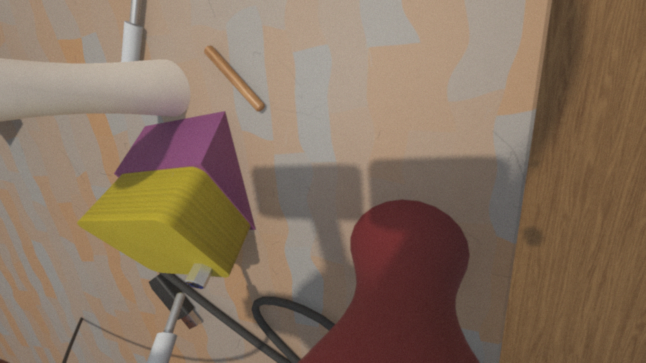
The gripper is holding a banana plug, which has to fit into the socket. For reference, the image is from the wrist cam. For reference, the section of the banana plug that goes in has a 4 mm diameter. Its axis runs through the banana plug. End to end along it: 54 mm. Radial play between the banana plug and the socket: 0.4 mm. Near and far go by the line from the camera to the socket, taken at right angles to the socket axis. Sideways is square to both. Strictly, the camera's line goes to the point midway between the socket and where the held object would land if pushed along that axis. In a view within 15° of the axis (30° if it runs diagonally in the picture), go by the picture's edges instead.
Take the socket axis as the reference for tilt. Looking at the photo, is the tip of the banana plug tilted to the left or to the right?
To the left.
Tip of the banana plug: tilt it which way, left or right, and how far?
9° to the right
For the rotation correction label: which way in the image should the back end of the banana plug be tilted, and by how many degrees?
Left, 9°
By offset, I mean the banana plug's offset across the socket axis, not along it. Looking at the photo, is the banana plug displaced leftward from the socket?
Yes
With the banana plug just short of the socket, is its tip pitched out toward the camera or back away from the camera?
Back away from the camera
